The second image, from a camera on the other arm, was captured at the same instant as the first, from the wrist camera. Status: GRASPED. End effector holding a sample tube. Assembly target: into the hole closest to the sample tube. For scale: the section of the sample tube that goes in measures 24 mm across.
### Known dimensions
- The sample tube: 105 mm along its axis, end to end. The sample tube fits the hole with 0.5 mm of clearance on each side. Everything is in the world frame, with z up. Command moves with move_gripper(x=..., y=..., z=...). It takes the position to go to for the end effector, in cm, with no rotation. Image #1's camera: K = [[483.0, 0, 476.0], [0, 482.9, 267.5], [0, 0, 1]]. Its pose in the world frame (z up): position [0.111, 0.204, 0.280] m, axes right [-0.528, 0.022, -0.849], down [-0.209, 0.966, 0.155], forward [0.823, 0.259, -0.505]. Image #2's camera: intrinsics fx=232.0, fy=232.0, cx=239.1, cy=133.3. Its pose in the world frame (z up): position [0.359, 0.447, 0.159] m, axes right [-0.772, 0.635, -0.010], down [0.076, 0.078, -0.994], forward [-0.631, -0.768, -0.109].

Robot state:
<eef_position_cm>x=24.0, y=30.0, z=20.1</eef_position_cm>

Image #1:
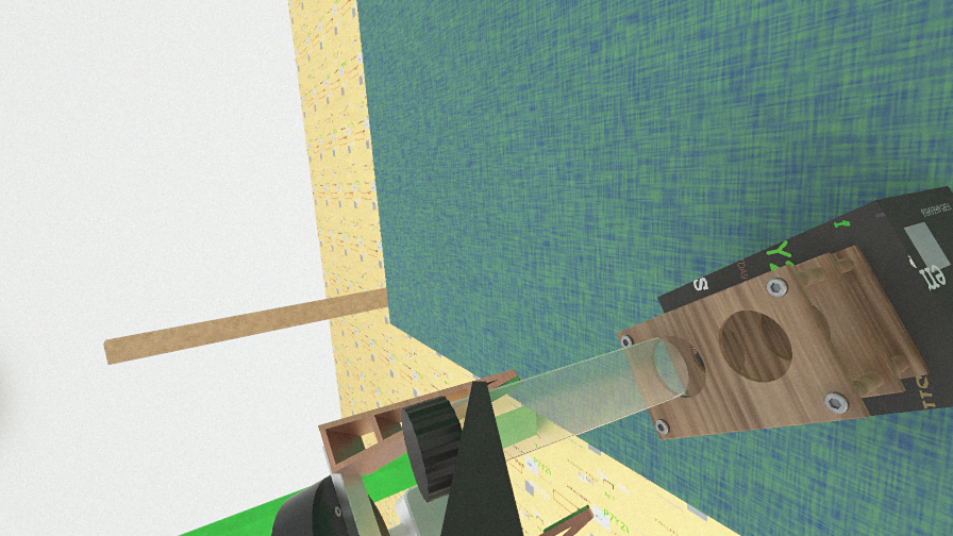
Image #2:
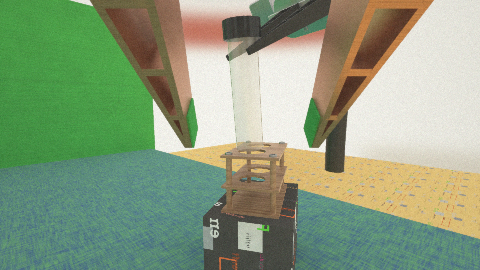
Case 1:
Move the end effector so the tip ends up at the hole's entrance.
move_gripper(x=23.8, y=30.0, z=19.8)
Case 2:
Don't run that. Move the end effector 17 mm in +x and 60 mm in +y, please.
move_gripper(x=25.7, y=36.0, z=20.1)
